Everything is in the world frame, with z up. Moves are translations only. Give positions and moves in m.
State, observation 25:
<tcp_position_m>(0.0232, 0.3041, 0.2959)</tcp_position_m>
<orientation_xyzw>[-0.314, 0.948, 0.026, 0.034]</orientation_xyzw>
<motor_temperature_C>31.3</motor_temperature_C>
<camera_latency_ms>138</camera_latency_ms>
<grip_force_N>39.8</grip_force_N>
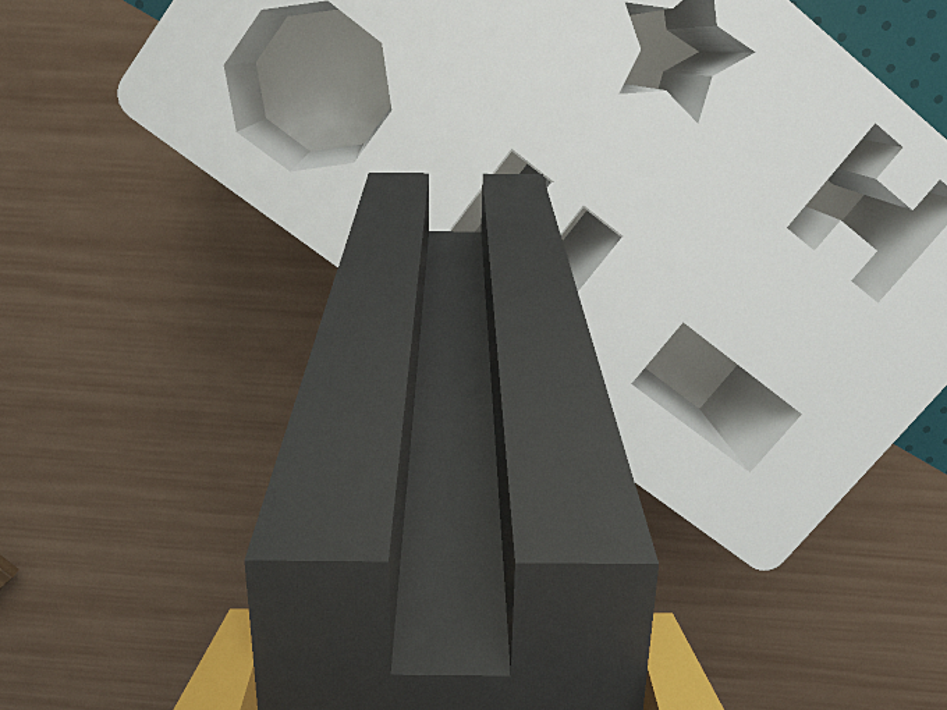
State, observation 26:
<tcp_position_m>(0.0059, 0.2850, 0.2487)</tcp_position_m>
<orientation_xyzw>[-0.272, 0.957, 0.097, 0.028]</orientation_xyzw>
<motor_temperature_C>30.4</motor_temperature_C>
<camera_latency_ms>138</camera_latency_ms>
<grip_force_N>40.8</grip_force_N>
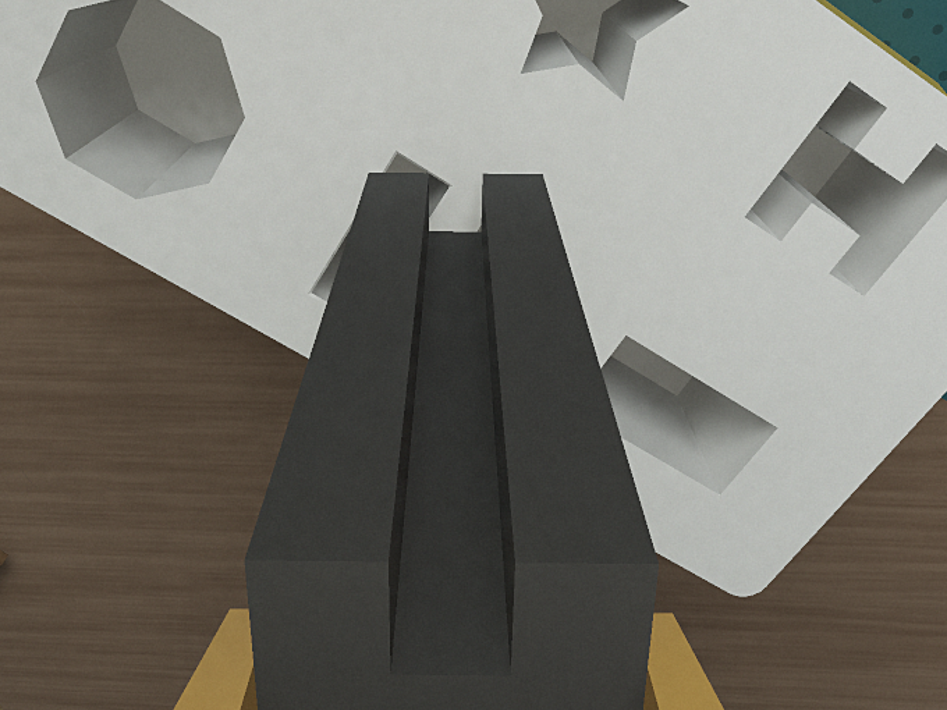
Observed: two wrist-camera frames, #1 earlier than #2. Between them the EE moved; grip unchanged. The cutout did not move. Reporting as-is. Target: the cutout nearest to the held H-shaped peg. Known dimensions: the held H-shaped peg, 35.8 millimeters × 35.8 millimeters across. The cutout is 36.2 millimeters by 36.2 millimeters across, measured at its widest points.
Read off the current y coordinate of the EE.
0.2850 m

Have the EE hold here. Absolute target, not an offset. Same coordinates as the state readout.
(0.0059, 0.2850, 0.2487)

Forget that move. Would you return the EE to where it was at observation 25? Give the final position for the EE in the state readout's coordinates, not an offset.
(0.0232, 0.3041, 0.2959)
